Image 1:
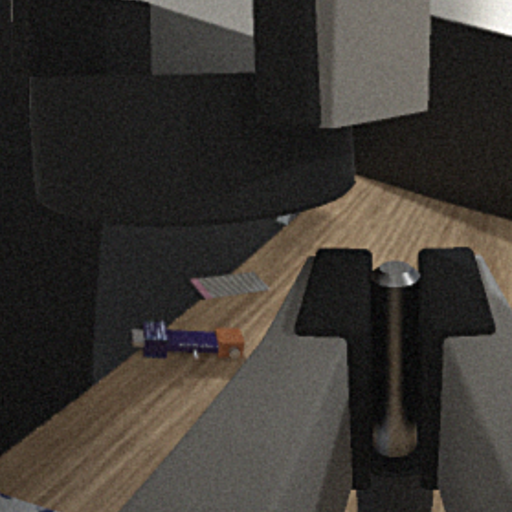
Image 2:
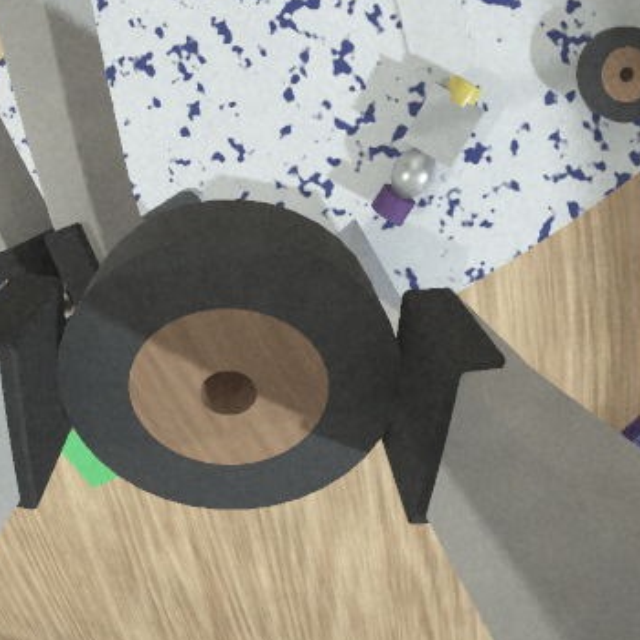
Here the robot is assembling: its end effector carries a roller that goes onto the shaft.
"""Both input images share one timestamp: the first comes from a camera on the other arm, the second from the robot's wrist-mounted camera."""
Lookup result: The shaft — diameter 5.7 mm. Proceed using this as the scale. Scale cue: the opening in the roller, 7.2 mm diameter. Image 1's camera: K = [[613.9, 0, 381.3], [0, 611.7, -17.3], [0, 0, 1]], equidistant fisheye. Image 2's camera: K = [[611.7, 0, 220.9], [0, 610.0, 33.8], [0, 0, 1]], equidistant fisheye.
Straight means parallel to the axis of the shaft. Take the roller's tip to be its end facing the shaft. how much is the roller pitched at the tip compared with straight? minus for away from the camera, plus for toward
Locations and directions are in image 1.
+10°
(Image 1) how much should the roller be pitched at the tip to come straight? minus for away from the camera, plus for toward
-10°
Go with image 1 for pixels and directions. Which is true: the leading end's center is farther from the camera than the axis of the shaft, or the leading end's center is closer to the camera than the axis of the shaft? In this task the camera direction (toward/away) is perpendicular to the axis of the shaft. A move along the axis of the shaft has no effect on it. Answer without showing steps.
Farther
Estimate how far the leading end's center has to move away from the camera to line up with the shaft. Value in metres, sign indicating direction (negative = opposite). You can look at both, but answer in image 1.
-0.018
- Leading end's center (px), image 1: [195, 191]
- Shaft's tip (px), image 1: [395, 267]
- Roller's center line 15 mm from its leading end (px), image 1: [189, 84]
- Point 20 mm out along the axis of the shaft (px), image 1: [394, 101]
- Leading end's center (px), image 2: [230, 334]
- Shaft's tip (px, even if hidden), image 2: [54, 306]
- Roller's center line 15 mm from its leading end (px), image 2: [228, 388]
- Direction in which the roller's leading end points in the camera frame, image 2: [0.03, -0.02, 1.00]
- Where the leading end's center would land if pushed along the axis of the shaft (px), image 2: [234, 325]
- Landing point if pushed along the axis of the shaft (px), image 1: [198, 217]
